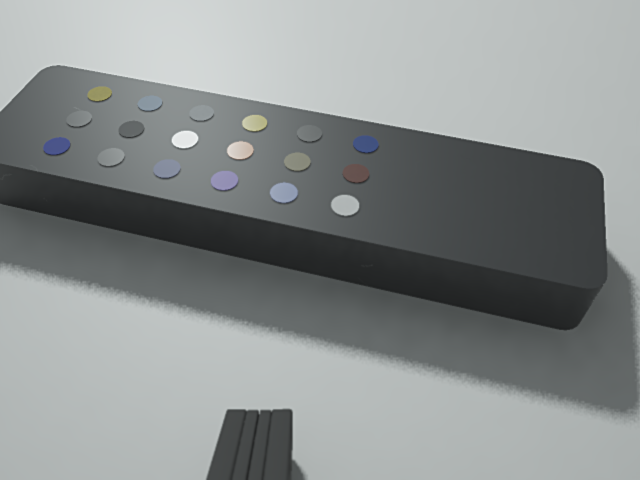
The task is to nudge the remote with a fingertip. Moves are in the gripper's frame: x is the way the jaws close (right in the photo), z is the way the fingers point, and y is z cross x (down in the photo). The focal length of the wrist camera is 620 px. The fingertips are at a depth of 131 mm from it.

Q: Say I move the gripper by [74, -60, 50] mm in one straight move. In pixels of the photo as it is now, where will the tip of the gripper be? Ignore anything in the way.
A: [541, 140]

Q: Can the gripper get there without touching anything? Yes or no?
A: No
